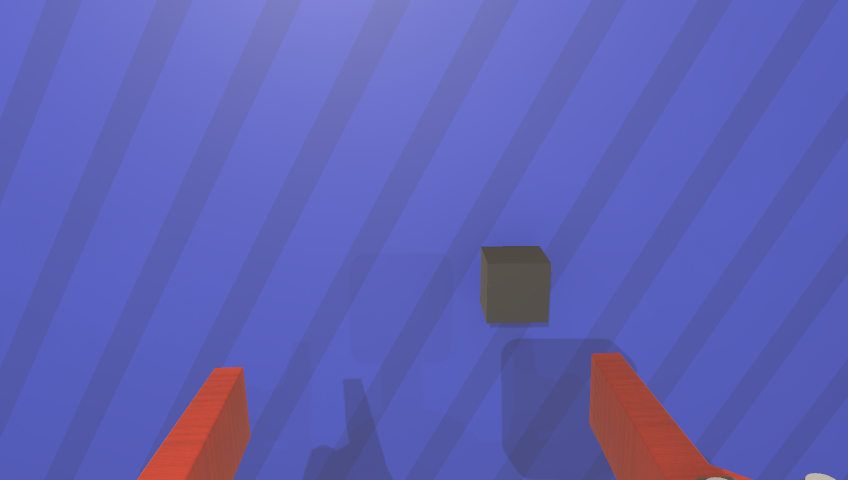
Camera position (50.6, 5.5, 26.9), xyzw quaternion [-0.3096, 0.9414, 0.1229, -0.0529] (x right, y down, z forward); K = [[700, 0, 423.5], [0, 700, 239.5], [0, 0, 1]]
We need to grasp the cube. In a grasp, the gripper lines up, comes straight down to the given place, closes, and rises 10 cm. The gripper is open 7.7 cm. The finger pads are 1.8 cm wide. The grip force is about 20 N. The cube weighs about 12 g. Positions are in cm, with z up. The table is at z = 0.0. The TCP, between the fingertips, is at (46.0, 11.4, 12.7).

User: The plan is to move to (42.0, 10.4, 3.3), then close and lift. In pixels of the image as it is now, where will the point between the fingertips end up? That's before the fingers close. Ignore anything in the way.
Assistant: (521, 308)

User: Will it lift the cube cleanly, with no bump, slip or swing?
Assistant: No.
